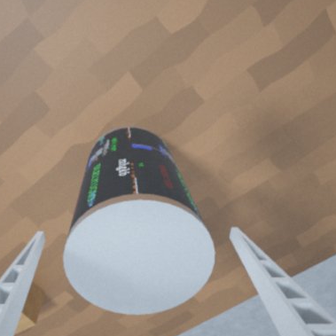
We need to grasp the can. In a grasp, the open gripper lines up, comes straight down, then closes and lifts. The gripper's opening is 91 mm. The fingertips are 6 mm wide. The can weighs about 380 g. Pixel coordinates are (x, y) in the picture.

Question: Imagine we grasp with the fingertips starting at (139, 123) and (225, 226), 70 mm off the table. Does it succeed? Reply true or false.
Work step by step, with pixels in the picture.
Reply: Way in: clear.
The fingers overlap it by 40 mm from their tips.
They meet a corner or a slope.
That's too steep for friction to hold.
Answer: false
